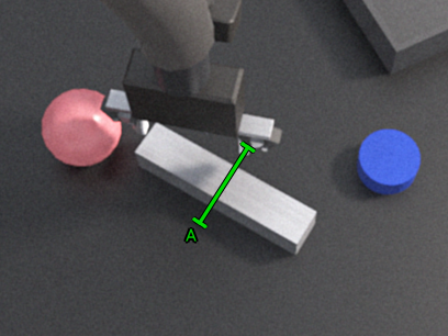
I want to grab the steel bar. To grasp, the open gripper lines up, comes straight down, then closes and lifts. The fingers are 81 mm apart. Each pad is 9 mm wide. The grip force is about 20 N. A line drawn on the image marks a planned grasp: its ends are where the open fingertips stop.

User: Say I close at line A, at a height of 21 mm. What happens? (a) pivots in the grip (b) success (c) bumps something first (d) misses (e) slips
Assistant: b
